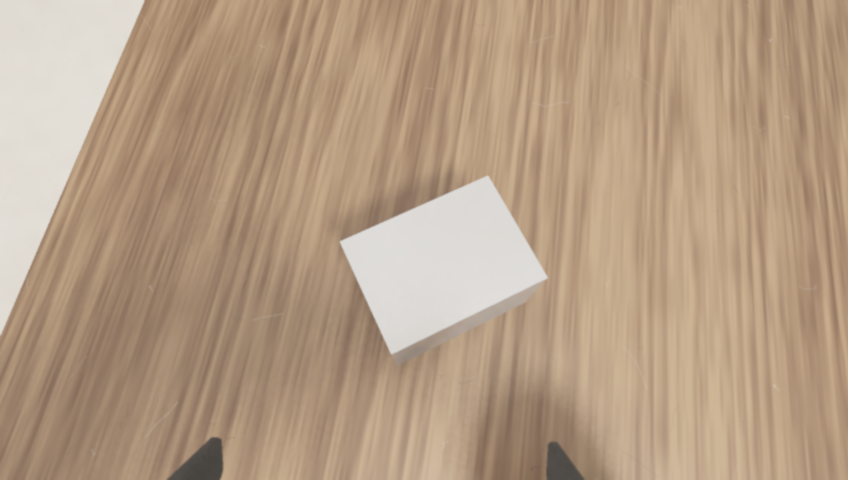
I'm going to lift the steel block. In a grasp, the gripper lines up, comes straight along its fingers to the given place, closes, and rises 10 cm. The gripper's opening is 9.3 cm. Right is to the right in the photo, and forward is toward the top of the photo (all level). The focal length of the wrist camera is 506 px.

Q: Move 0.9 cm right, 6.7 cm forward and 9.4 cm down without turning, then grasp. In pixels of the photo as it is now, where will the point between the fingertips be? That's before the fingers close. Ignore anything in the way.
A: [418, 299]

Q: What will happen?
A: A finger hits the steel block on the way in.

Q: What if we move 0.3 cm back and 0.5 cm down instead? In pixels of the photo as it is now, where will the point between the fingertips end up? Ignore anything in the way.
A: [385, 466]

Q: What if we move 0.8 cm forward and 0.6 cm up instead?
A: [384, 428]
